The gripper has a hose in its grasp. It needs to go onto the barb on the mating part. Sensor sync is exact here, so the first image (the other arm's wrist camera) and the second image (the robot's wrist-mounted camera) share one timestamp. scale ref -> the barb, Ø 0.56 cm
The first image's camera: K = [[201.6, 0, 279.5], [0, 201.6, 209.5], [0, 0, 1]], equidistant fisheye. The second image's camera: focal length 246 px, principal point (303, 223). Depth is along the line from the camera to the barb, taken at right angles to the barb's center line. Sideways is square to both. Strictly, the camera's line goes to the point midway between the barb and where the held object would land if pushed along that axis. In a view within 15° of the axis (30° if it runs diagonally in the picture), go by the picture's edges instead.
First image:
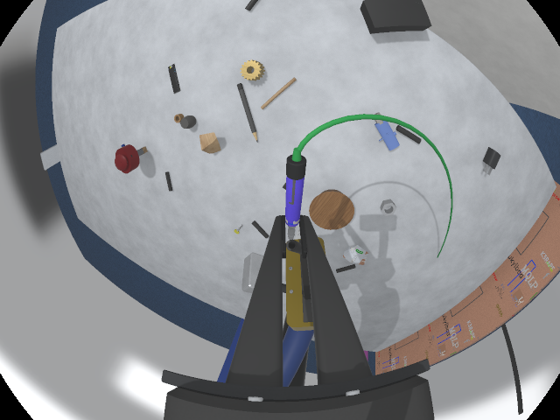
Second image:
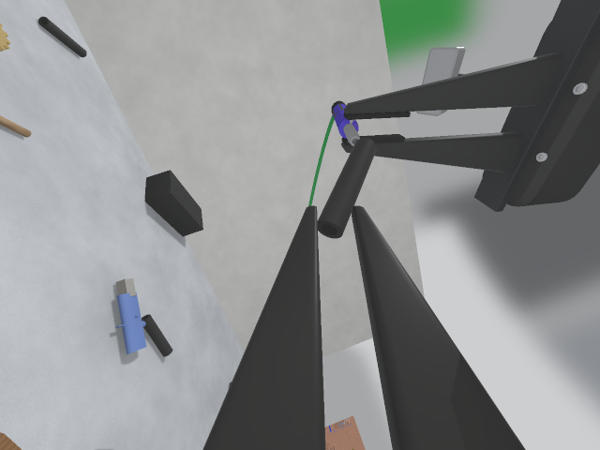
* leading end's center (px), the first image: (291, 245)
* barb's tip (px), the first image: (290, 237)
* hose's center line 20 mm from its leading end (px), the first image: (297, 247)
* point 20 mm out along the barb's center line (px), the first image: (289, 250)
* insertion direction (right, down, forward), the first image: [0.00, -0.66, -0.76]
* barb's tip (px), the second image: (355, 141)
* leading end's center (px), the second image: (365, 147)
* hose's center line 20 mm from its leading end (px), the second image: (351, 178)
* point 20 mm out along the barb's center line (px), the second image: (363, 157)
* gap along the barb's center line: 5.8 mm
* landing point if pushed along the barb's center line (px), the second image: (363, 143)
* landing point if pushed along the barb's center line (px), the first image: (292, 241)

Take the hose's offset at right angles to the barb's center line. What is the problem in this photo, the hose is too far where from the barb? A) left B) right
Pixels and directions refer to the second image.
B

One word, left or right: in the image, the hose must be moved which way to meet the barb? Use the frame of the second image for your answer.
left

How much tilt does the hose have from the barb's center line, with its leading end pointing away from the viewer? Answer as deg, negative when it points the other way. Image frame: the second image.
-4

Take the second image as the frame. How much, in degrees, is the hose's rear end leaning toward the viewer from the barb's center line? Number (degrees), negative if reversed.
-4

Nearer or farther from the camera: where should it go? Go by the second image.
nearer

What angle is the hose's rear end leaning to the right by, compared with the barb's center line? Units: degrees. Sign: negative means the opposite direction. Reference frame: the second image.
-30

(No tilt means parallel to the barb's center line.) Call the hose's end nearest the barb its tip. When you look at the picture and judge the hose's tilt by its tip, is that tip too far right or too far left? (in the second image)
The tip is too far right.
